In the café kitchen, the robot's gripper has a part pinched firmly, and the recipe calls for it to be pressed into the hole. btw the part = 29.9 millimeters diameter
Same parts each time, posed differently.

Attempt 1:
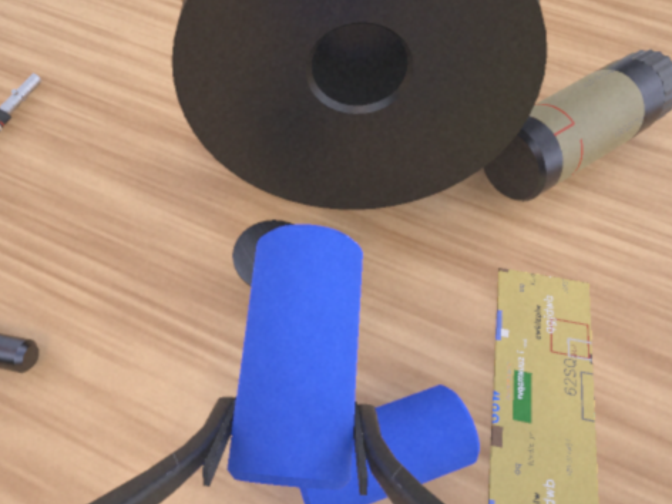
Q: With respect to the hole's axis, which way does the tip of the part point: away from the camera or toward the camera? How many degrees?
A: 6° toward
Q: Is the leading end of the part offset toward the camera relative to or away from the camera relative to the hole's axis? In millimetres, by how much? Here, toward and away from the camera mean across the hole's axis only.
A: 3.2 mm away
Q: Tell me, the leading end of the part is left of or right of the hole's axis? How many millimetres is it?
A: 12.8 mm left
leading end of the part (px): (310, 246)
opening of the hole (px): (359, 72)
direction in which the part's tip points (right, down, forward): [0.09, -0.94, 0.32]

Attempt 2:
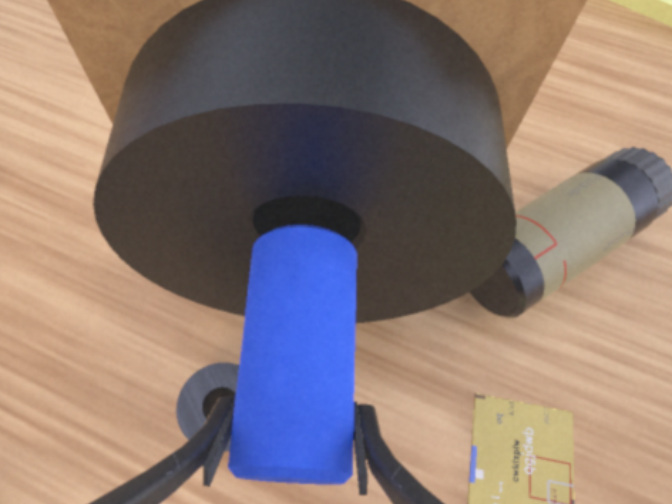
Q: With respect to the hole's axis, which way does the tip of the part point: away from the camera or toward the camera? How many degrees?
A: 0°
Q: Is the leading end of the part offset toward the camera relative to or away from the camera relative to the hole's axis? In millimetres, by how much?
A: 0.0 mm
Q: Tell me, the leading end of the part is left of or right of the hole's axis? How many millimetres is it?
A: 0.0 mm
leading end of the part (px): (305, 249)
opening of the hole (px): (306, 231)
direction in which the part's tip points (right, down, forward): [0.05, -0.92, 0.40]

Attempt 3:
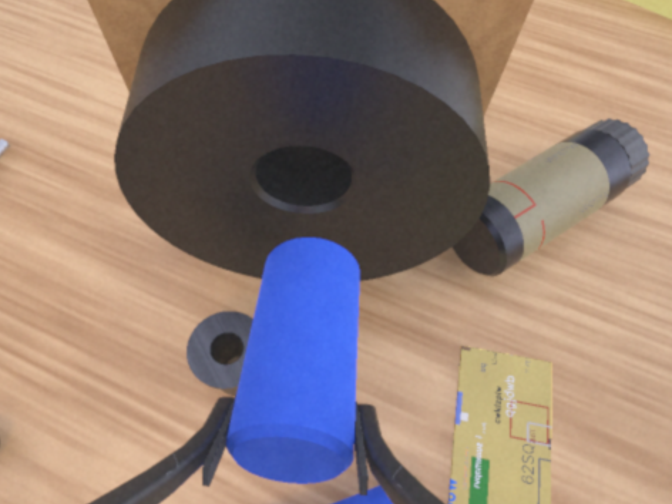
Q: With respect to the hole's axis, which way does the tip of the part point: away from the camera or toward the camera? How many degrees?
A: 18° away
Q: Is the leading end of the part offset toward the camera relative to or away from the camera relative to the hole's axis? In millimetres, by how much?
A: 5.6 mm away
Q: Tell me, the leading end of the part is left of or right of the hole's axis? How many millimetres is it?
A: 4.8 mm right
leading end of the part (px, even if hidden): (312, 269)
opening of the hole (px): (303, 183)
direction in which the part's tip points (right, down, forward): [0.09, -0.75, 0.66]
